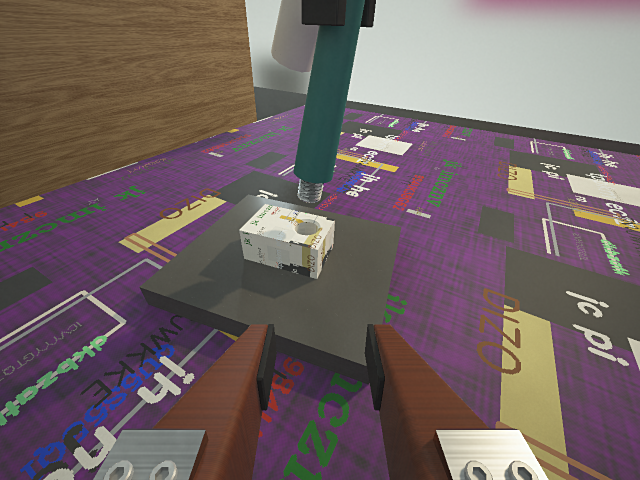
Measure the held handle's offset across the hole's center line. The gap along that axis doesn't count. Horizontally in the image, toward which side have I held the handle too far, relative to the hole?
The right.
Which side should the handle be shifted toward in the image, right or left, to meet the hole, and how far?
Left, 1.6 mm
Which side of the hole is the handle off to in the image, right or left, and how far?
Right, 1.6 mm
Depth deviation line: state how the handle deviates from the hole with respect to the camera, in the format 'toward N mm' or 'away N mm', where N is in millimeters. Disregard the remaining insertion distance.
away 2.4 mm
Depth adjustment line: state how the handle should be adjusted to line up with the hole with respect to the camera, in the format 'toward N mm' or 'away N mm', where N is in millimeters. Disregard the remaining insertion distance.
toward 2.4 mm
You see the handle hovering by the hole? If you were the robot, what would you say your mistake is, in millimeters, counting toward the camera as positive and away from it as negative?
-2.4 mm
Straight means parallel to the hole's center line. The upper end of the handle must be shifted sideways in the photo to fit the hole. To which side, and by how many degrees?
Left, 9°
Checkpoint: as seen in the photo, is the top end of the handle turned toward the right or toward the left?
right
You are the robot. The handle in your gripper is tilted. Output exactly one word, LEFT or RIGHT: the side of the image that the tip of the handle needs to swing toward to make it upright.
RIGHT
